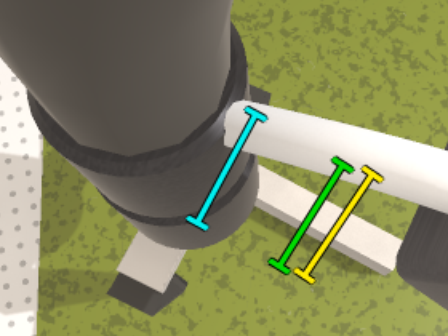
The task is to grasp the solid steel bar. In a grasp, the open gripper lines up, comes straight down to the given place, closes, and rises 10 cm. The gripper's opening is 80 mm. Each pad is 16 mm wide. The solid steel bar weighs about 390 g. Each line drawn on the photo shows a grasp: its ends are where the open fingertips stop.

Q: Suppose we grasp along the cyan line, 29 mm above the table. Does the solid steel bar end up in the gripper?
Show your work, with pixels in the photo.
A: Open fingertips: [197, 222] and [255, 114]
Way in: clear.
Between the pads: nothing. They close 8 mm short of it.
Answer: No
